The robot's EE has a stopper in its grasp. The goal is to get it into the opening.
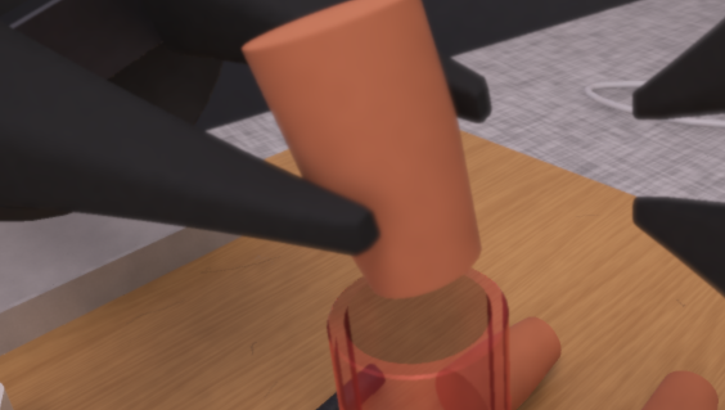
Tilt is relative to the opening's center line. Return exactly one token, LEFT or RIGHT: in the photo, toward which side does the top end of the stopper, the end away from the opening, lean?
LEFT
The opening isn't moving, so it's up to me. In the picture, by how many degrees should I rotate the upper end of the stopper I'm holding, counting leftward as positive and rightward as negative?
-15°
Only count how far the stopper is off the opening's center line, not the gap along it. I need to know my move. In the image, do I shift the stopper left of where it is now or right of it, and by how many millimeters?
Left of it, 2 mm
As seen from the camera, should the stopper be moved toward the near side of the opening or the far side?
far
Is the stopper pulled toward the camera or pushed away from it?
pulled
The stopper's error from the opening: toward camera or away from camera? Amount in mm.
Toward camera, 2 mm.
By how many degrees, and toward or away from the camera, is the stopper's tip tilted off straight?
9 degrees, toward the camera.
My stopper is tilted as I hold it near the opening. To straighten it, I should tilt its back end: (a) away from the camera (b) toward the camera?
b
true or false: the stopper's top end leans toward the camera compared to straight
false
